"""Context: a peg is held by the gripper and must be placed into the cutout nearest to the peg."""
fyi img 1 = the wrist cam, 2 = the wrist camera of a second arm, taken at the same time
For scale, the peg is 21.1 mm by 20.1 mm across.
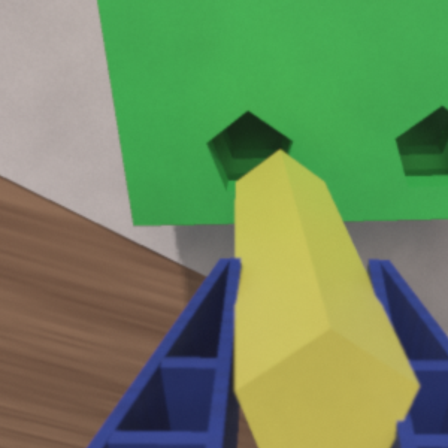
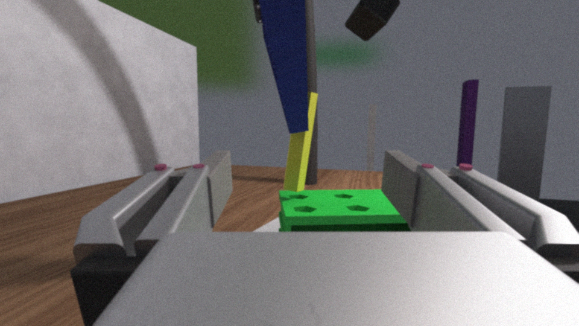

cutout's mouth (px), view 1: [250, 156]
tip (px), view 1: [280, 196]
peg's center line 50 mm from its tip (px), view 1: [296, 273]
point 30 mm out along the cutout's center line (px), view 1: [243, 204]
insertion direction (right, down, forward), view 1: [0.01, -0.55, 0.84]
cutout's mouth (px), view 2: [298, 196]
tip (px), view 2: [292, 188]
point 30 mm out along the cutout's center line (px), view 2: [298, 167]
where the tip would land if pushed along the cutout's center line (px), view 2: [292, 198]
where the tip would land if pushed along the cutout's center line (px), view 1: [280, 181]

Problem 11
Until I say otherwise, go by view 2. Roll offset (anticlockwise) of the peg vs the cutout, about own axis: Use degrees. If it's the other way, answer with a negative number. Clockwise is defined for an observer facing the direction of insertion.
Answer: -2

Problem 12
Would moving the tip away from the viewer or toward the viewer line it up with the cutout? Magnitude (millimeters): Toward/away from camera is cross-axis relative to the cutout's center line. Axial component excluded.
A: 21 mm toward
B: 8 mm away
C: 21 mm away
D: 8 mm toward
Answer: B

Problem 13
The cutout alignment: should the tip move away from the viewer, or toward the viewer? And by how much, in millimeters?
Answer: away, 8 mm

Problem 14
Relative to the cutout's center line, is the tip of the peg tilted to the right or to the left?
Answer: left

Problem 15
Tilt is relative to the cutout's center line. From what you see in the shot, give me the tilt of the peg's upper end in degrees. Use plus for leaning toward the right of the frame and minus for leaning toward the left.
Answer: 7°

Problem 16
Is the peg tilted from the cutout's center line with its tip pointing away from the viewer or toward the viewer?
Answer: away

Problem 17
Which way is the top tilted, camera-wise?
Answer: Toward the camera.

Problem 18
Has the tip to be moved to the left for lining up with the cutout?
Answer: no

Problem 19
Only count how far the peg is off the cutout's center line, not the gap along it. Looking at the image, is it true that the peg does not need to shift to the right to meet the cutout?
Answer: No
